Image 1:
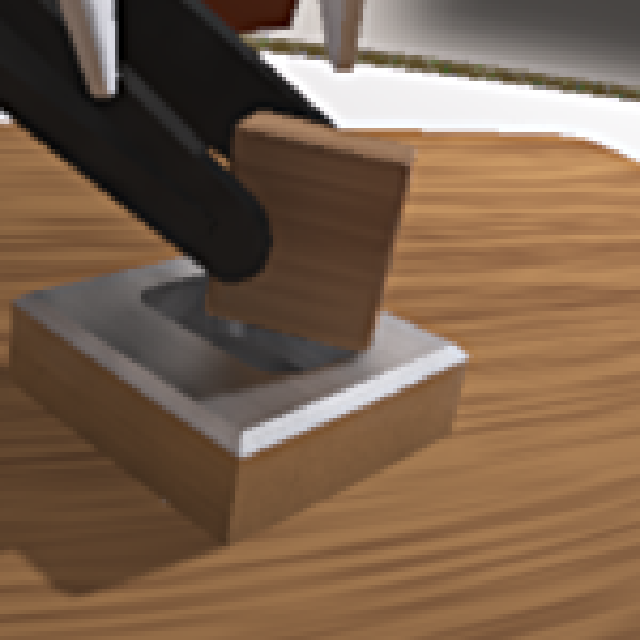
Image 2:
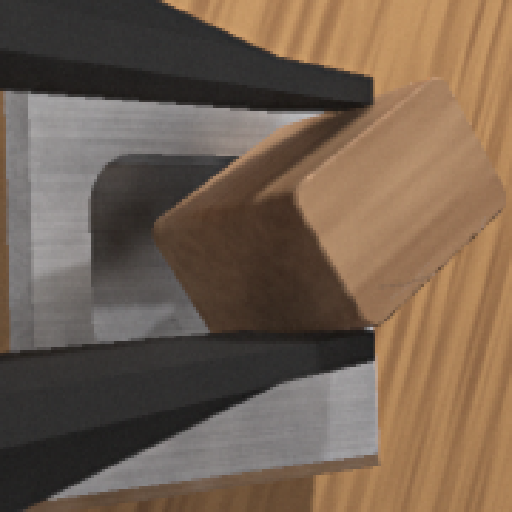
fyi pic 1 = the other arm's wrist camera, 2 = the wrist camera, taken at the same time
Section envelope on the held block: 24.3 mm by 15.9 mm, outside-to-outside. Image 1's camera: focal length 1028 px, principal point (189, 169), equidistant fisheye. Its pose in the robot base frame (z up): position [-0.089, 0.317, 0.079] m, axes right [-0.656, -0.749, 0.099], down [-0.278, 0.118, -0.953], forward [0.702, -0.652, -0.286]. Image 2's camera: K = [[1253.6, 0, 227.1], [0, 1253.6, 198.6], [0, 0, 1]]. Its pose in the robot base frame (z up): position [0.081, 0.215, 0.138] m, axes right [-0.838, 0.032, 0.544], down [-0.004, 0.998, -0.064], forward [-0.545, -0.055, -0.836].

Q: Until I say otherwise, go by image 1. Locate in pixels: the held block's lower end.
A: (293, 316)
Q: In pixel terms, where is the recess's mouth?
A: (255, 316)
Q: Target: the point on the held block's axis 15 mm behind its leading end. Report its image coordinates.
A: (313, 219)
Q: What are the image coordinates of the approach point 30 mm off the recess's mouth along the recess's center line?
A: (281, 118)
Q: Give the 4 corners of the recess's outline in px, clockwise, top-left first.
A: (124, 292), (238, 264), (390, 339), (277, 382)
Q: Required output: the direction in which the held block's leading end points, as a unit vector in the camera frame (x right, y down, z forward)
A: [-0.16, 0.96, 0.24]
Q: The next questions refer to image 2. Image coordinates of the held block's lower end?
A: (253, 230)
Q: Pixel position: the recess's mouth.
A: (217, 259)
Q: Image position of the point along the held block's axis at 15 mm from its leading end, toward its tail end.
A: (333, 213)
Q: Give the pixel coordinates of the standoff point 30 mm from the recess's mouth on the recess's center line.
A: (387, 251)
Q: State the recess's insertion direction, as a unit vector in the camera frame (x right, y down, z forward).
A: [-0.54, 0.06, 0.84]
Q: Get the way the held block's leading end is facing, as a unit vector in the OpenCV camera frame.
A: [-0.54, 0.14, 0.83]
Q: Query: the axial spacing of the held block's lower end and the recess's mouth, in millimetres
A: 1.1
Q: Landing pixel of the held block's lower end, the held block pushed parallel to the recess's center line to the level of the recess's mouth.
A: (248, 231)
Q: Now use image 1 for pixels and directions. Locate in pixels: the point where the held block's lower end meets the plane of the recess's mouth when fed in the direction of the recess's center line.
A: (292, 323)
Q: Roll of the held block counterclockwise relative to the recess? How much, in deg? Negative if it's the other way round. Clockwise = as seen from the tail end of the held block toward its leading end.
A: 31.9
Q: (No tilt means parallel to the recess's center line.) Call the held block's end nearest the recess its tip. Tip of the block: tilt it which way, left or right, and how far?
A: 3.1° to the right
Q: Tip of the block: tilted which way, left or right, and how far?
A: 3.1° to the left
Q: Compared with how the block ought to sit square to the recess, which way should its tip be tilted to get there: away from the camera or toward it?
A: Away from the camera
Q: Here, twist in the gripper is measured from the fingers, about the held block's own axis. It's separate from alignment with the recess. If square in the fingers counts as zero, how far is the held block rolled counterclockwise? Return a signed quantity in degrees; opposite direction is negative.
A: 31.9
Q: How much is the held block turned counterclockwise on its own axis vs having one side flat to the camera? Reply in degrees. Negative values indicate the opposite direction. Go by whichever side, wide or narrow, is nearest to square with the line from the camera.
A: -6.7
